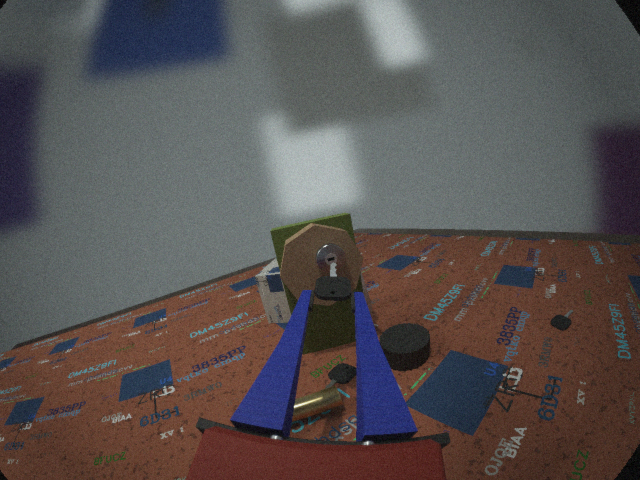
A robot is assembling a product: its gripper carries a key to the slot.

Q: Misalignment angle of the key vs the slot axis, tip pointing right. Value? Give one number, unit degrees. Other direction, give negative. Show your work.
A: Tip at [334, 263]
50 mm back along its center line: [332, 297]
If it were straight, that would be at [348, 281]
The difference has a component of 13.9 px left
At about 1.34 px/mm, that's 13.9 / 1.34 = 10.4 mm
Its back end leans asin(10.4 / 50) = 12° that way, so its tip points right
Answer: 12
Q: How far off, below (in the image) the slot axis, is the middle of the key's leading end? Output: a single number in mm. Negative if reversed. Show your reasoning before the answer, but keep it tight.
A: Tip at [334, 263], slot at [331, 259]
Gap along the axis ≈ 17.5 mm
Pushed straight in, it lands at [330, 259]
Its miss has a component of 0.1 px down in the image
Scale that way ≈ 0.99 px/mm
Offset = 0.1 / 0.99 = 0.1 mm
Answer: 0.1
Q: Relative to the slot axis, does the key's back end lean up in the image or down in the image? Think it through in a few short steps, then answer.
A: Tip at [334, 263]
50 mm back along its center line: [332, 297]
If it were straight, that would be at [348, 281]
The difference has a component of 16.7 px down in the image
At about 1.28 px/mm, that's 16.7 / 1.28 = 13.0 mm
Its back end leans asin(13.0 / 50) = 15° that way, so its tip points up in the image
Answer: Down
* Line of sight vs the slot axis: 18°
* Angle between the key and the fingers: 0°
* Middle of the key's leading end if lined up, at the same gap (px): [334, 263]
